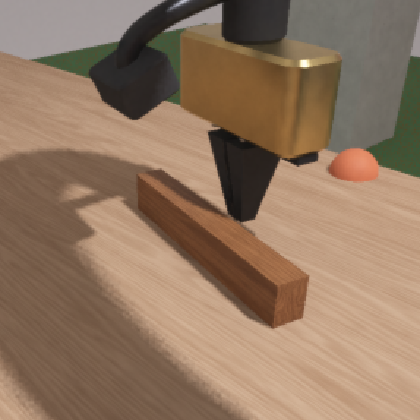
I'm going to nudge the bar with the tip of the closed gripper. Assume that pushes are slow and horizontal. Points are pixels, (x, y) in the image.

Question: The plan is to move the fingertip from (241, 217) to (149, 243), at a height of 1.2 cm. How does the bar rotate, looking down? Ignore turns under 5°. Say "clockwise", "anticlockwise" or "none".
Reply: anticlockwise
